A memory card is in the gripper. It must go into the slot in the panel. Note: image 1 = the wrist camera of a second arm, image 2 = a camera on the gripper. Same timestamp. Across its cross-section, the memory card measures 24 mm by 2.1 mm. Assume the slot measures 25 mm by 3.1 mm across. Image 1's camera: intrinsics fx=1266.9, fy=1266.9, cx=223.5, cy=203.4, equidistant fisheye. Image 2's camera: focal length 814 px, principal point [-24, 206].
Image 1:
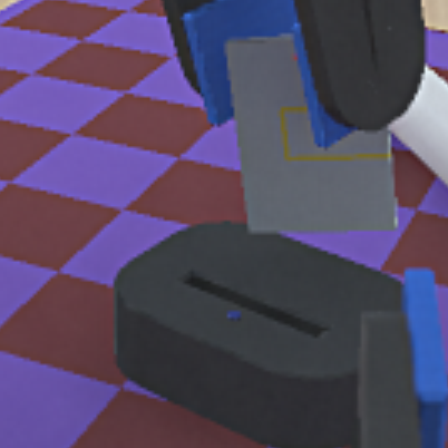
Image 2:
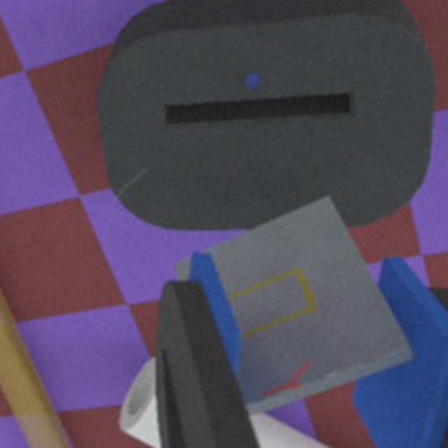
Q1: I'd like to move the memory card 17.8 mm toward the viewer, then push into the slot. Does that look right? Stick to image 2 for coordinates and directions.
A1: Not yet. Tilt the memory card's rear end 12 degrees to the left, pivoting on its leading end. Turn it 21 degrees clockwise, as seen from its rear end. Then make that move, and guide it straight in.

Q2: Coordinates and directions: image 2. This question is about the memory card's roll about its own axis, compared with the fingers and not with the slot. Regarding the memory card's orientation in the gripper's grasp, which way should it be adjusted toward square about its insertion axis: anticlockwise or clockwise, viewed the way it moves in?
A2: Clockwise
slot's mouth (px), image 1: [253, 302]
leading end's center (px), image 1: [322, 229]
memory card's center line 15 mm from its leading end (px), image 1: [313, 141]
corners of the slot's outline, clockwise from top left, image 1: [181, 279], [193, 271], [328, 326], [317, 335]
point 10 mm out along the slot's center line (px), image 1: [256, 245]
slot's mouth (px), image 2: [254, 111]
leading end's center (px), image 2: [251, 234]
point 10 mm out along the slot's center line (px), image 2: [253, 144]
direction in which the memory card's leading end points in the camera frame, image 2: [0.08, -0.53, 0.84]
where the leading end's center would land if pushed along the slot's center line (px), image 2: [251, 215]
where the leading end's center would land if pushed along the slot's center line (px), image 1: [320, 258]

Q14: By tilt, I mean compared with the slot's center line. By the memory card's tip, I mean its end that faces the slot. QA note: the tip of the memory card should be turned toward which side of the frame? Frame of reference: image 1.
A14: Left
